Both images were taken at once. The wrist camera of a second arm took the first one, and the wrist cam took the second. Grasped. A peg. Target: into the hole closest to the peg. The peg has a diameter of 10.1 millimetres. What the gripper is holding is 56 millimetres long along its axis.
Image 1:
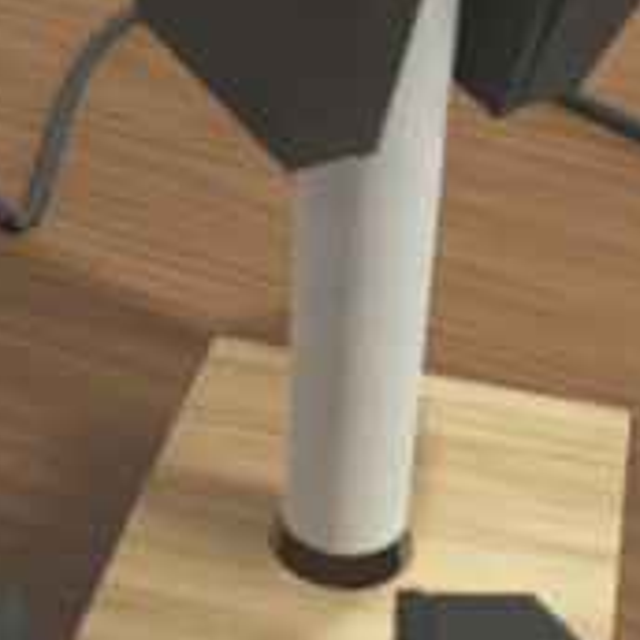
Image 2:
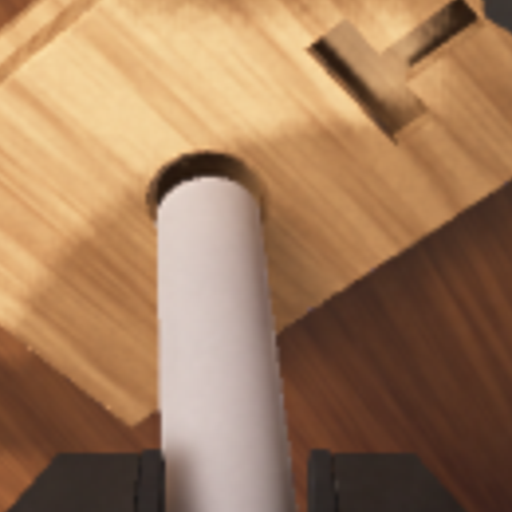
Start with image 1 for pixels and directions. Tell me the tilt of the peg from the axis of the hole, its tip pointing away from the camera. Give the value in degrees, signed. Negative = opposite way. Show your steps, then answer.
Tip at (343, 521)
30 mm back along its center line: (366, 207)
If it were straight, that would be at (383, 200)
The difference has a component of 8.5 px towards the camera
At about 6.51 px/mm, that's 8.5 / 6.51 = 1.3 mm
Its rear end leans asin(1.3 / 30) = 2° that way, so its tip points away from the camera
Final answer: 2
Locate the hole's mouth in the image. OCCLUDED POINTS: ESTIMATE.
(341, 542)
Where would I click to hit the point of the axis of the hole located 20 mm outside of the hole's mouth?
(366, 340)
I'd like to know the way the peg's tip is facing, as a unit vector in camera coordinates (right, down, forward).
[-0.01, 0.81, 0.59]
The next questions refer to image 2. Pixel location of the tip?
(208, 215)
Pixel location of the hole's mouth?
(208, 202)
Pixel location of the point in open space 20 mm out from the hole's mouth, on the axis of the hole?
(204, 333)
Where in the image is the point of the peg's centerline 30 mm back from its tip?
(223, 431)
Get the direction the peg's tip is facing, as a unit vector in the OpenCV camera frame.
[-0.06, -0.61, 0.79]
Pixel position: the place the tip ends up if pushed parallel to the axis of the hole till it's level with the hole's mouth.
(208, 202)
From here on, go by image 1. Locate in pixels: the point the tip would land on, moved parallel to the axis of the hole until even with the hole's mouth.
(341, 542)
